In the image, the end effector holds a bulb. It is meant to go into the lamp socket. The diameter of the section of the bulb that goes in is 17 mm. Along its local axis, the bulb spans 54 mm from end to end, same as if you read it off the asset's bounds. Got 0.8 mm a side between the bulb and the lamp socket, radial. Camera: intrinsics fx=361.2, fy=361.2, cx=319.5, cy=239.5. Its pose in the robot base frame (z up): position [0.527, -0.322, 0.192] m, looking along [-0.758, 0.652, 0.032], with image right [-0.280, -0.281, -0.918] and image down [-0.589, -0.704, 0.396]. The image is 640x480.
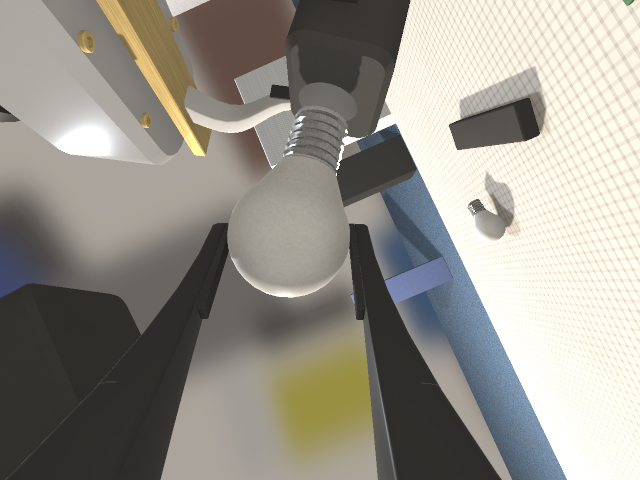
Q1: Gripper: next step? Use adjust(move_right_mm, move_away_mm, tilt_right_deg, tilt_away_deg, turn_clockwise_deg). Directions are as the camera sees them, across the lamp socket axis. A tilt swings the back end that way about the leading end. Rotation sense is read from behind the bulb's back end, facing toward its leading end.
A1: adjust(0.1, 0.1, 0, 0, 0)
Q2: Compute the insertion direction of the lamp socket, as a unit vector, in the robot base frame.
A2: [0.29, 0.76, -0.59]
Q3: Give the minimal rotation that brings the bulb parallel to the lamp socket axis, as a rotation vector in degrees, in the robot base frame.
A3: [0, 0, 0]
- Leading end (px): (322, 122)
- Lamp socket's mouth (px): (327, 104)
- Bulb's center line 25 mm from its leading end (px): (300, 196)
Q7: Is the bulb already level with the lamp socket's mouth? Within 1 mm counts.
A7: No
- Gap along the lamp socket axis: 6.6 mm
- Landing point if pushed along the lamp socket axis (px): (327, 103)
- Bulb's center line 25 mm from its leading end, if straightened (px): (301, 196)
